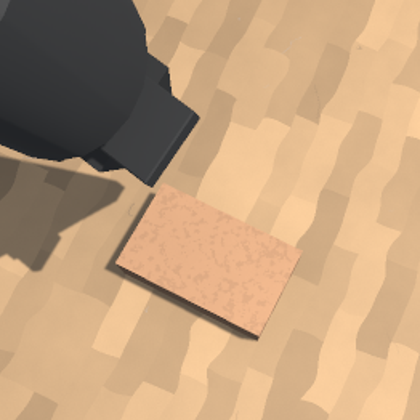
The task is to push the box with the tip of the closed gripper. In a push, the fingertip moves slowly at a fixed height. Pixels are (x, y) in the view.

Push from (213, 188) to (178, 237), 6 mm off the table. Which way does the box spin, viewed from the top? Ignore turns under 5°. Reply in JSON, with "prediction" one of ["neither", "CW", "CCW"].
{"prediction": "CCW"}
